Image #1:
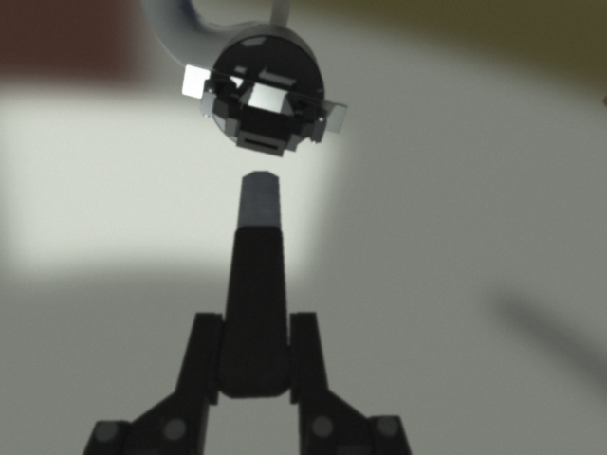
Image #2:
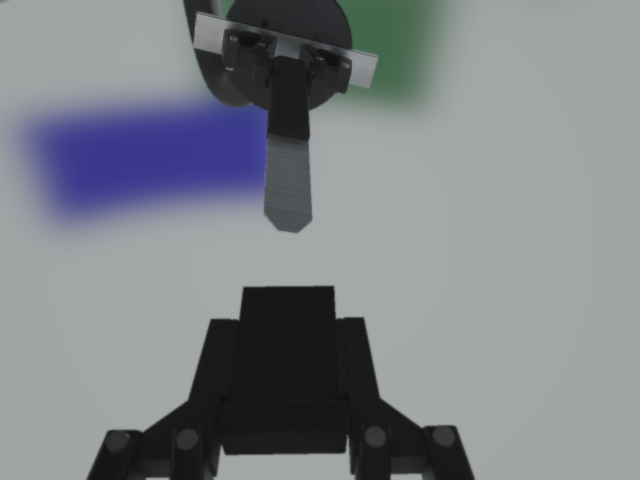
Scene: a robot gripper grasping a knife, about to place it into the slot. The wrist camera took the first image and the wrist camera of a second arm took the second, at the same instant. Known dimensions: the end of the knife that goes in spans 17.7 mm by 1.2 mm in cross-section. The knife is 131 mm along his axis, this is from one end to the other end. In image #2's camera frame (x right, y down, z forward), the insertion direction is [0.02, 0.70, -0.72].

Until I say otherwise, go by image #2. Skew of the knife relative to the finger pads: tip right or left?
Right
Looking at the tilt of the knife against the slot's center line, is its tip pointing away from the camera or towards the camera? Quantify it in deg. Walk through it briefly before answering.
Tip at x=287, y=232
50 mm back along its center line: x=288, y=151
If it were straight, that would be at x=291, y=150
The difference has a component of 0.6 px away from the camera
At about 2.01 px/mm, that's 0.6 / 2.01 = 0.3 mm
Its rear end leans asin(0.3 / 50) = 0° that way
So: 0°
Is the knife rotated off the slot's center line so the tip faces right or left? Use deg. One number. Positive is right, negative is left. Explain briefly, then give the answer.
Tip at x=287, y=232
50 mm back along its center line: x=288, y=151
If it were straight, that would be at x=291, y=150
The difference has a component of 3.4 px left
At about 2.39 px/mm, that's 3.4 / 2.39 = 1.4 mm
Its rear end leans asin(1.4 / 50) = 2° that way, so its tip points right
So: 2
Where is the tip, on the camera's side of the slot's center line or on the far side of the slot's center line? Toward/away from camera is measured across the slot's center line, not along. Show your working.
Image #2: tip at x=287, y=232, slot at x=289, y=295
Image #1: tip at x=260, y=171, slot at x=261, y=144
Let g be the gap along the axis, d the offset away from image #2's camera, and s the offset to the right in image #2
s ≈ -1.4 mm
In image #2 it looks 21.8 mm out along the axis: 0.78 g - 0.63 d = 21.8
In image #1 it looks 13.1 mm out along the axis: 0.36 g + 0.93 d - 0.04 s = 13.1
Solving: g = 29.9 mm, d = 2.4 mm
So: Far side
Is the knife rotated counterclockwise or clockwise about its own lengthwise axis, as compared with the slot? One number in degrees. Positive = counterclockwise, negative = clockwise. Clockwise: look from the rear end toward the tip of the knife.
14
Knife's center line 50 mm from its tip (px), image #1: x=259, y=223
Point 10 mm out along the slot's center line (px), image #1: x=260, y=150
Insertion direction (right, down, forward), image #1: [-0.04, -0.52, 0.86]
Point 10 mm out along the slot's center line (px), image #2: x=290, y=271
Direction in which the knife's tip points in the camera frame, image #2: [0.04, 0.70, -0.72]
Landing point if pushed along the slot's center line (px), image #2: x=284, y=300
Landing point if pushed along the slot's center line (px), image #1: x=263, y=148
